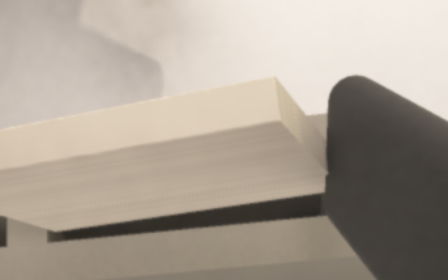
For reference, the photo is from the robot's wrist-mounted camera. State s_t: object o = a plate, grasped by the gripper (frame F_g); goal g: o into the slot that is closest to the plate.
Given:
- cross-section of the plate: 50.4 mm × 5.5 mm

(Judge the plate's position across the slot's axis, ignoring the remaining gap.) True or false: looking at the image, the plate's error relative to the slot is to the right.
True
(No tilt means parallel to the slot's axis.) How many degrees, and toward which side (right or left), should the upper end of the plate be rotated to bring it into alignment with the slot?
15° to the right
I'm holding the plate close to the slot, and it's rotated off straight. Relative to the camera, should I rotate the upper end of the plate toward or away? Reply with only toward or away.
away
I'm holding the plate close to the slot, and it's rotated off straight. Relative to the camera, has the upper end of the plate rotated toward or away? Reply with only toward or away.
toward
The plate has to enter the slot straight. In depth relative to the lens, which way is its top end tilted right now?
Toward the lens
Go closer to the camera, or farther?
Farther.
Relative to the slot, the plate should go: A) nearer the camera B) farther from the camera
B
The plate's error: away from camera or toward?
Toward the camera.
